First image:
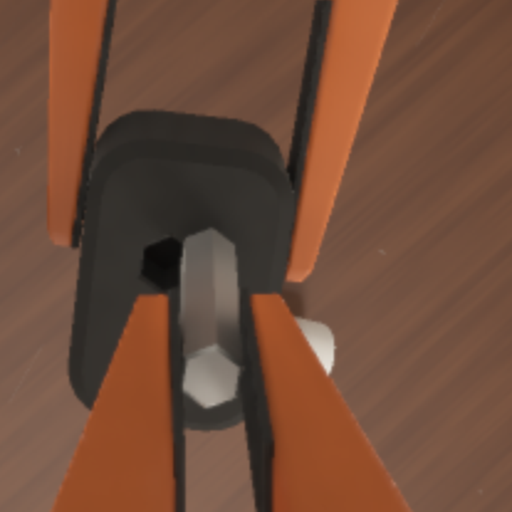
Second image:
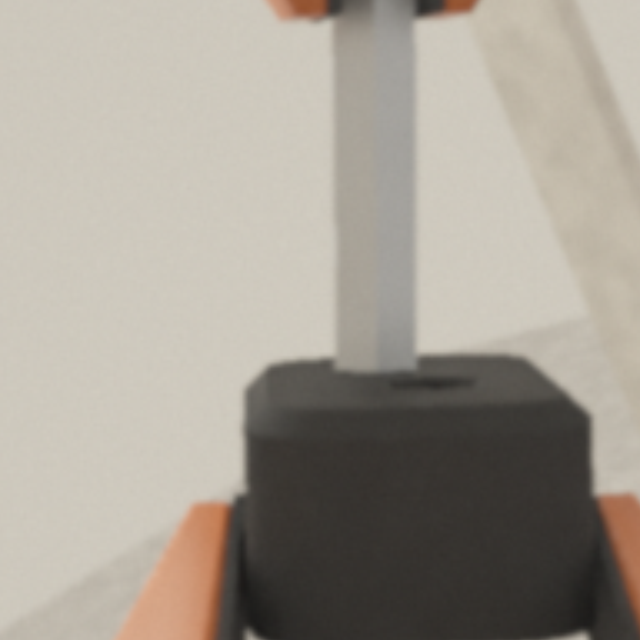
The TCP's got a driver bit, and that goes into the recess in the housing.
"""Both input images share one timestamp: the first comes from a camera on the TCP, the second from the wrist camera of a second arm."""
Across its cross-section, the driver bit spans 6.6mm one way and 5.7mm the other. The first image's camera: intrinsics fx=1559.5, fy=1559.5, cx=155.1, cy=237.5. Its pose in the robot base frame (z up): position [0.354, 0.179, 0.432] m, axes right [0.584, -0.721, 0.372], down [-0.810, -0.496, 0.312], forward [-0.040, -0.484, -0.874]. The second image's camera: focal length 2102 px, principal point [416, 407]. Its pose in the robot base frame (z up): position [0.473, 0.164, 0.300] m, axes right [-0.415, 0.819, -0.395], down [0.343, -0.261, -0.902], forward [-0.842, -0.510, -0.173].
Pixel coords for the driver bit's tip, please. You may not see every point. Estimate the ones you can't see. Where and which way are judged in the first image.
[207, 253]

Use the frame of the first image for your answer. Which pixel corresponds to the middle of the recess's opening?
[168, 264]

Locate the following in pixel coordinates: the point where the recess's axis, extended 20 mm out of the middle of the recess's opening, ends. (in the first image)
[168, 328]

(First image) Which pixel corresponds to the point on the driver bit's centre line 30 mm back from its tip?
[210, 353]

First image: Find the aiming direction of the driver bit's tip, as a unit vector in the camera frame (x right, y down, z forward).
[0.02, -0.31, 0.95]

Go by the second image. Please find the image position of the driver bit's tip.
[375, 372]

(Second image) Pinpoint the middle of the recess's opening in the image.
[434, 382]

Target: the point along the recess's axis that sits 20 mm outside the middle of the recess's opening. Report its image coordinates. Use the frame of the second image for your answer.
[428, 101]

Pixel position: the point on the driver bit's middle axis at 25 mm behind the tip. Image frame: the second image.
[373, 11]

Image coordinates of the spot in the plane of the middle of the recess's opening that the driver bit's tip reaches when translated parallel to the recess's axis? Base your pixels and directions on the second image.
[376, 388]

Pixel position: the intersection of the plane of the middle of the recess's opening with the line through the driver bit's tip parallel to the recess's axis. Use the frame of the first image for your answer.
[207, 250]

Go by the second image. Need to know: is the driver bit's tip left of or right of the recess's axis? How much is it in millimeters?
left, 4.2 mm

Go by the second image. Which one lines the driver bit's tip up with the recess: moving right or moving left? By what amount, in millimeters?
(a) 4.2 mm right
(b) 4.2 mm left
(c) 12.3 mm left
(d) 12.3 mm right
a

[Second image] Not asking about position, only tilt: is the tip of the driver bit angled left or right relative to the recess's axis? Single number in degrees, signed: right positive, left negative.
-1

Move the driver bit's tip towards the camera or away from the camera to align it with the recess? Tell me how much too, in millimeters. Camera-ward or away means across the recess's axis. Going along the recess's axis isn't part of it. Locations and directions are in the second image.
away, 2.6 mm

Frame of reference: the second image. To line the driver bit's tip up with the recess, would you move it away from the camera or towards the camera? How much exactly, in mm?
away, 2.6 mm

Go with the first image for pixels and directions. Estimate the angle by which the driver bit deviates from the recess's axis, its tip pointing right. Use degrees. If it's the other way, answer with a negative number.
1
